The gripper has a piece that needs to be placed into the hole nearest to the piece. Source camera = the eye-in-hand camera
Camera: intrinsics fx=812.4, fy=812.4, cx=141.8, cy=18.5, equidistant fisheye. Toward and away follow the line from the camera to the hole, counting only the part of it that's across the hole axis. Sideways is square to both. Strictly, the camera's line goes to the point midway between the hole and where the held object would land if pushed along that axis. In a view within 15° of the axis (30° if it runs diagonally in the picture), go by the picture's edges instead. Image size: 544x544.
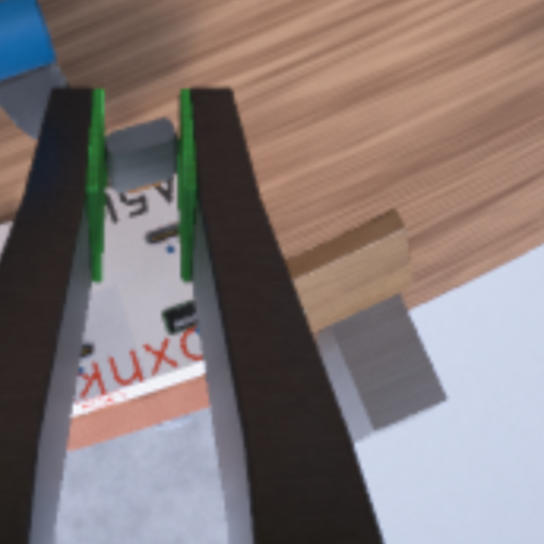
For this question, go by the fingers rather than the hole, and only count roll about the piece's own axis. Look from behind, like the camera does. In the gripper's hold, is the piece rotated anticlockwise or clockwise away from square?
It's rotated anticlockwise by 16 degrees.

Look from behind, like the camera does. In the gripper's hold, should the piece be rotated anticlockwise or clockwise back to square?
It should be rotated clockwise by 16 degrees.

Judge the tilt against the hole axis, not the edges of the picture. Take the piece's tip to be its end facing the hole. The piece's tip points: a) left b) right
a

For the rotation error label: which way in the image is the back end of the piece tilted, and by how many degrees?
Right, 5°

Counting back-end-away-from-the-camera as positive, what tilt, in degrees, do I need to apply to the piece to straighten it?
9 degrees

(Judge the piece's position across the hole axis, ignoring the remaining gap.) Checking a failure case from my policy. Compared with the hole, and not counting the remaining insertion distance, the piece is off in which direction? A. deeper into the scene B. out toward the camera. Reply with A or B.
A

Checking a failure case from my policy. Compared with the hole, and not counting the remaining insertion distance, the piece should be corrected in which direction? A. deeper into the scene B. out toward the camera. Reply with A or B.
B

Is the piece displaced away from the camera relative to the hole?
Yes
